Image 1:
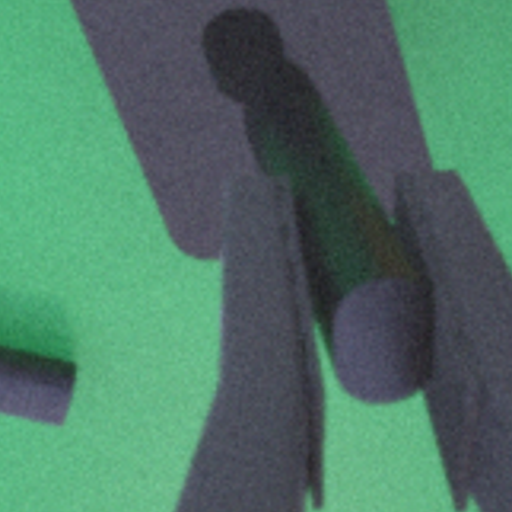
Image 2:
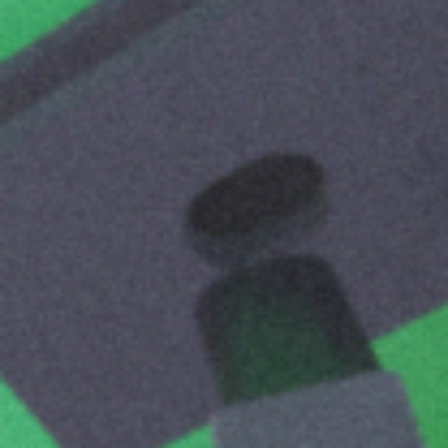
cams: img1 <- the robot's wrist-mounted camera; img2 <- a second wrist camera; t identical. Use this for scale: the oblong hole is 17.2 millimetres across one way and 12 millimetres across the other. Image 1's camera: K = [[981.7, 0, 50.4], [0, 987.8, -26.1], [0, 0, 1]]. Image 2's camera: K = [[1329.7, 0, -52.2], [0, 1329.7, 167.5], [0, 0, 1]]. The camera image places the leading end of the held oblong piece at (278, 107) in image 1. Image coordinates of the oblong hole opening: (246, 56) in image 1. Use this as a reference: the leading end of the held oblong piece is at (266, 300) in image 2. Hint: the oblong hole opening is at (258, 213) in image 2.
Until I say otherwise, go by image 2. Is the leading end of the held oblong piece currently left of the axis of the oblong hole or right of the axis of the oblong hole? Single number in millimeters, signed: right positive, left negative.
-1.6
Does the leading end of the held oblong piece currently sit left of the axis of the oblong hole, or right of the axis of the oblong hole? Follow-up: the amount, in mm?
Left, 1.6 mm
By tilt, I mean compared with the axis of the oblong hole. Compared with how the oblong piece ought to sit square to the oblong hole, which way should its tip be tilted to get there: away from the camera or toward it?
Away from the camera
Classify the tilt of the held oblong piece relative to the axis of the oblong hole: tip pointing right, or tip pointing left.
Left
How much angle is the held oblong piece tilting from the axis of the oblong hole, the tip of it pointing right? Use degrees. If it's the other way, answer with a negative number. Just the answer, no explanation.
-5
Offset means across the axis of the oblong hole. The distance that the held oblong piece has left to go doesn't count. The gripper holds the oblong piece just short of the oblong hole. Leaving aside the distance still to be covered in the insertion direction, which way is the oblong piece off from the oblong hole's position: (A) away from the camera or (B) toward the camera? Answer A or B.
A
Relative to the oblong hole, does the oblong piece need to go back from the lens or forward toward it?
Forward toward the lens, 3.4 mm.
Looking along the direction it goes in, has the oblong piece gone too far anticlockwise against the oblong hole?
No
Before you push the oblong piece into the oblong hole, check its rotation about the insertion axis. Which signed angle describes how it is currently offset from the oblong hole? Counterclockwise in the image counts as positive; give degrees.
-15°
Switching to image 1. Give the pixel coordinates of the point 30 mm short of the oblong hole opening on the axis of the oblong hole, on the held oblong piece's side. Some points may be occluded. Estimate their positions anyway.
(270, 177)
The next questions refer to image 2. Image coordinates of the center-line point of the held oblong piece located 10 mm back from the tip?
(291, 362)
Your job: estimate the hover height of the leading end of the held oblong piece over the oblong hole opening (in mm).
11.8 mm
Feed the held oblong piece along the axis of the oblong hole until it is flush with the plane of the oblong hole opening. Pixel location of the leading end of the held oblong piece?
(251, 241)
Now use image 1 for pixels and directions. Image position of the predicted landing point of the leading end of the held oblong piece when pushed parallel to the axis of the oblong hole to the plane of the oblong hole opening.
(268, 65)
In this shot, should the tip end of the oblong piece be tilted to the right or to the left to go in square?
It should be tilted to the right.
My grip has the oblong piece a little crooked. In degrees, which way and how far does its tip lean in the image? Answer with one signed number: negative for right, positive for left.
6°
